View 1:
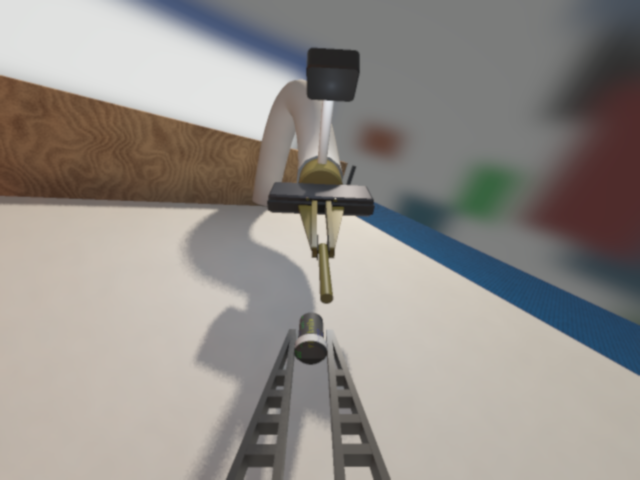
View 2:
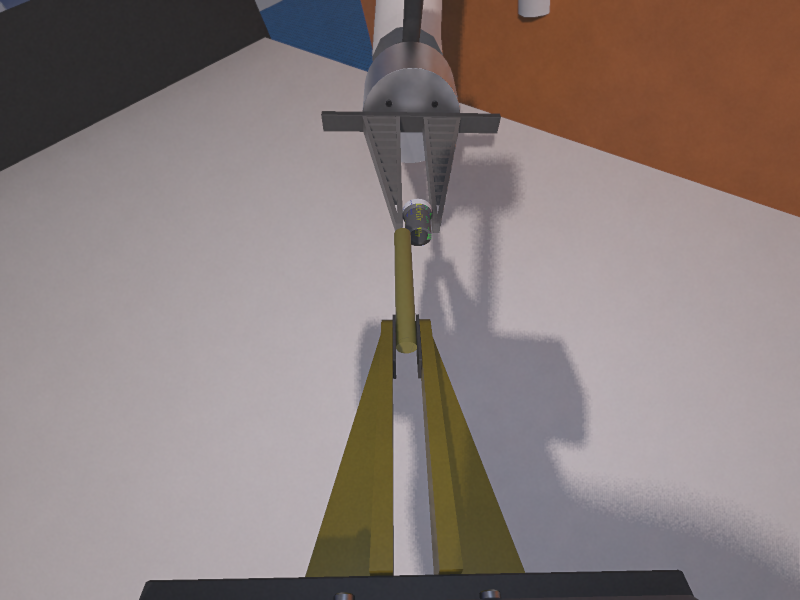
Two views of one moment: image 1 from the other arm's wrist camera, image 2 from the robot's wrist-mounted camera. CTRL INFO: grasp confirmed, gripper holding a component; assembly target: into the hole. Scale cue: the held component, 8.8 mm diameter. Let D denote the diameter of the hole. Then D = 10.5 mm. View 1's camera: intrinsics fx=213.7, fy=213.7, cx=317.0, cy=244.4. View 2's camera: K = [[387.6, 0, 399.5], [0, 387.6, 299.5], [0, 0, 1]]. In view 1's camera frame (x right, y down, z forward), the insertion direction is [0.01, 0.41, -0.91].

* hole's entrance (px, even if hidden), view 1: (311, 321)
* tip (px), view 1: (326, 298)
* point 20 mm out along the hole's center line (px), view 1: (311, 300)
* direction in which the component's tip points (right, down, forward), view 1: [0.02, 0.46, -0.89]
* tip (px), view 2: (402, 234)
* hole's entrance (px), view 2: (418, 236)
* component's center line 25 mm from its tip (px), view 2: (403, 268)
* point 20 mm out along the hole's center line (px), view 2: (420, 263)
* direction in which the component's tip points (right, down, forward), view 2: [-0.02, -0.77, 0.64]
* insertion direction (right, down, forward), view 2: [-0.02, -0.80, 0.60]
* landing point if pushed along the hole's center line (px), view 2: (402, 222)
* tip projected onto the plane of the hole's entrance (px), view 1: (327, 308)
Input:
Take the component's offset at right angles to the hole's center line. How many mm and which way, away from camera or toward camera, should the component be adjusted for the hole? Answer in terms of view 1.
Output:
10.1 mm away from the camera.
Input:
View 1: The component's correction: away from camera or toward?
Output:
Away from the camera.
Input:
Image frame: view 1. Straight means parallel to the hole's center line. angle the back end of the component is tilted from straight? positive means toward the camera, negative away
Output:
+3°
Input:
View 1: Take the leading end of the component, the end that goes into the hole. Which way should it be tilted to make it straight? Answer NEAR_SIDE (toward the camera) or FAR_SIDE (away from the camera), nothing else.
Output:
NEAR_SIDE
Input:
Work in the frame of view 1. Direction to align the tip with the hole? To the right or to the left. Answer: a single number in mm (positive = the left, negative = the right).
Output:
10.3
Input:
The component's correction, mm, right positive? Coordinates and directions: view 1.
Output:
-10.3 mm
